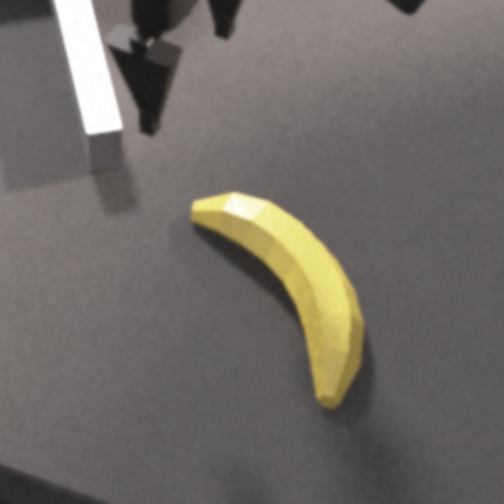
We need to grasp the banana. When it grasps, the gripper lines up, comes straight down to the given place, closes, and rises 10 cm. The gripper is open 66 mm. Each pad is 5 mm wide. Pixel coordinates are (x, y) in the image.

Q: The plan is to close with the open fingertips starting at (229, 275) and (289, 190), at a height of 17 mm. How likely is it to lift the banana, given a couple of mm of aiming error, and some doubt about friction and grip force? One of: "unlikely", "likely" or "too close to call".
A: too close to call
